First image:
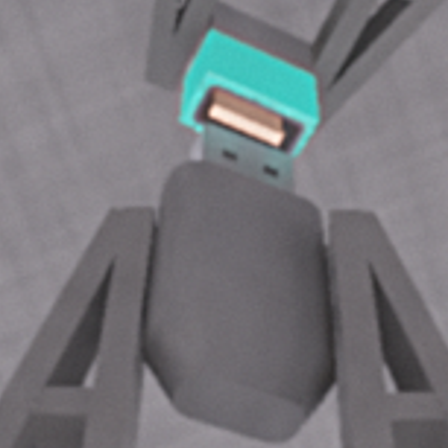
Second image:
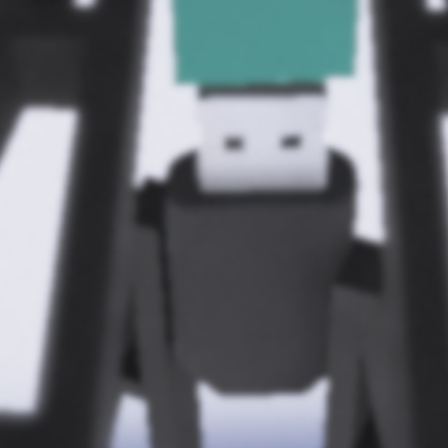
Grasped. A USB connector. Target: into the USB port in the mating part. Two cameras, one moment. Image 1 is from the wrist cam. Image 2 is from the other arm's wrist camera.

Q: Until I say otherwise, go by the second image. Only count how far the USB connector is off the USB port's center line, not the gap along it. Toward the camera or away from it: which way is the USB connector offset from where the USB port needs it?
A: Away

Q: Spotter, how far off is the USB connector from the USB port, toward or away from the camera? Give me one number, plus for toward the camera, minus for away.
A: -1.9 mm
